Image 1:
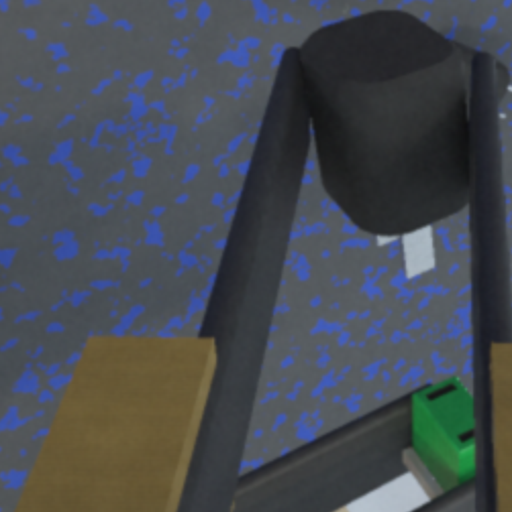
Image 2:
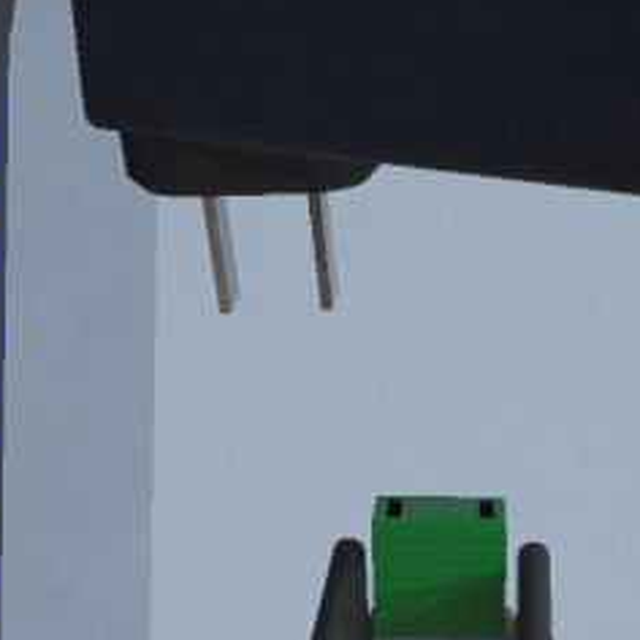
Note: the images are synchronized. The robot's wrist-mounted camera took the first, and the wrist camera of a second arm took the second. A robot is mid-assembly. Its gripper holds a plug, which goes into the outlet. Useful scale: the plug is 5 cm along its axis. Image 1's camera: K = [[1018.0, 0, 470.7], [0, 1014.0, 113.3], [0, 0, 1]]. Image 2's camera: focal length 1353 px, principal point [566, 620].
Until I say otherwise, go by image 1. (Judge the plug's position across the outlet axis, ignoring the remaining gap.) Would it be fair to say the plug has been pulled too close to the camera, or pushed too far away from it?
pushed
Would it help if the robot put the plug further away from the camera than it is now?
No
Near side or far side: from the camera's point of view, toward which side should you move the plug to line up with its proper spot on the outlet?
Near side
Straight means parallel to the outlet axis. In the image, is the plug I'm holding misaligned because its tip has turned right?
Yes
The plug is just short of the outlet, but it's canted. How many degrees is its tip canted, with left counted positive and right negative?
-6°
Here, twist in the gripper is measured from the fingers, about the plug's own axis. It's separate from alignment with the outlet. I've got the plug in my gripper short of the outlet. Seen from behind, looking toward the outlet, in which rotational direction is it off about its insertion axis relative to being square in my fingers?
Counter-clockwise
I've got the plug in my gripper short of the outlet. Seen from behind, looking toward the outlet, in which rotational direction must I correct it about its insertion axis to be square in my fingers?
Clockwise
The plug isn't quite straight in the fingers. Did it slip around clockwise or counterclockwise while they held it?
It slipped around counterclockwise, 31 degrees.
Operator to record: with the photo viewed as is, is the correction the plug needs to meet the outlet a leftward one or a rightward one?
Rightward
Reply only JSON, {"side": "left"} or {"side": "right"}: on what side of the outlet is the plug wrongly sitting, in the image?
{"side": "left"}
